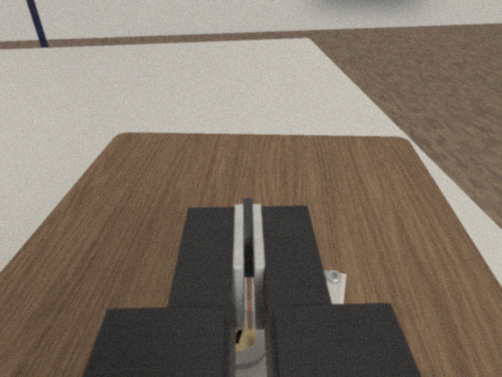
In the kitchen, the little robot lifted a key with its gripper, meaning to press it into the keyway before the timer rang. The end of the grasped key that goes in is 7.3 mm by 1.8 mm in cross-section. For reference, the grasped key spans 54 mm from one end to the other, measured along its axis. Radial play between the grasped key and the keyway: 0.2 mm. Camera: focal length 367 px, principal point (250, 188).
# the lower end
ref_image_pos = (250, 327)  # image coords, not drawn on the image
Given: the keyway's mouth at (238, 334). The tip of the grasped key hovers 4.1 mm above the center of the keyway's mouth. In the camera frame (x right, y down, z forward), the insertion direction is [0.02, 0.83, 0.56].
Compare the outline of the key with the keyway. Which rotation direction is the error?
Counterclockwise
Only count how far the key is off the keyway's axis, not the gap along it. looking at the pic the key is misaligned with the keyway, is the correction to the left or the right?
to the left
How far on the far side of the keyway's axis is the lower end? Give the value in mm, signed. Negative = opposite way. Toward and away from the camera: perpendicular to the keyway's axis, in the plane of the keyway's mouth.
0.1
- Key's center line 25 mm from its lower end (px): (249, 279)
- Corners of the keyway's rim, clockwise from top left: (238, 325), (244, 326), (238, 344), (232, 343)
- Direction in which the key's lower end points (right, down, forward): [0.01, 0.84, 0.55]
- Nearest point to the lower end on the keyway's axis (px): (238, 328)
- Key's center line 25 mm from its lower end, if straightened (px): (248, 280)
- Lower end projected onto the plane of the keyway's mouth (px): (250, 333)
